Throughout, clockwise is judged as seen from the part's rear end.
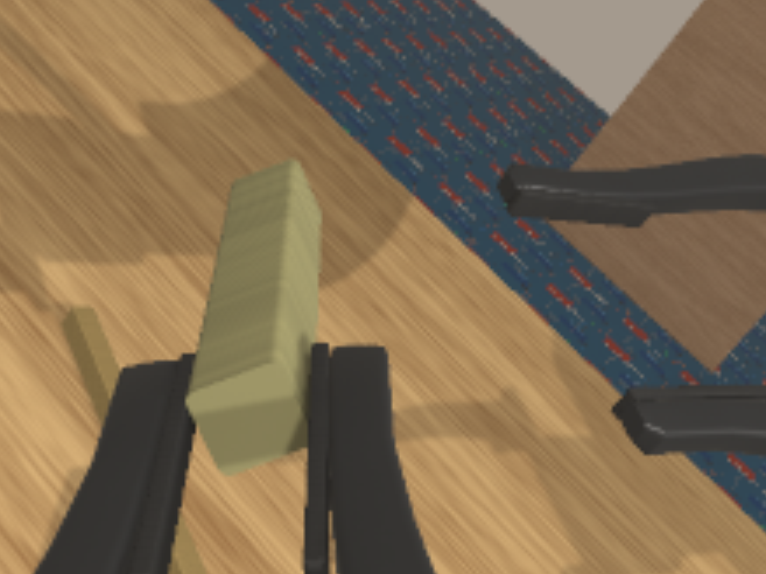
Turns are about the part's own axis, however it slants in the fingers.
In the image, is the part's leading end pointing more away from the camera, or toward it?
away
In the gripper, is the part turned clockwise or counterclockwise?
counterclockwise
